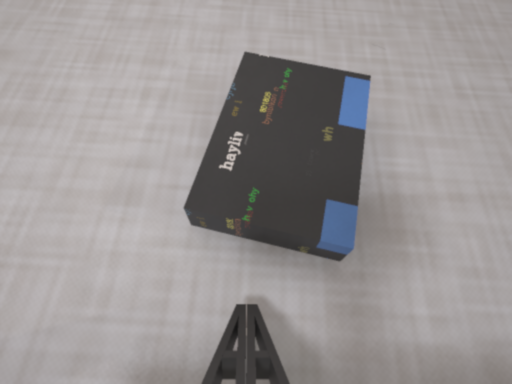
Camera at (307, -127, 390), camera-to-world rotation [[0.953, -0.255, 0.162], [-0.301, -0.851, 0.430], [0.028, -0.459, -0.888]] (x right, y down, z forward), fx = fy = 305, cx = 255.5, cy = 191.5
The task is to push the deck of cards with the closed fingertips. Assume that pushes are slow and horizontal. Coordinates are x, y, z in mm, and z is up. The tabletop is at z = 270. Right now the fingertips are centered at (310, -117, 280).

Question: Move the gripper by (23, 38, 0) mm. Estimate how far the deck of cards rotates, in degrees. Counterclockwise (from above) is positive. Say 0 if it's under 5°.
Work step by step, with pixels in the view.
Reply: The push goes from (246, 312) to (275, 198).
In the view, it goes mostly up.
The center of mass is at (287, 145).
The push's line passes through the center of mass.
Pushing up, through the center of mass, slides it with almost no turn.
Answer: 0
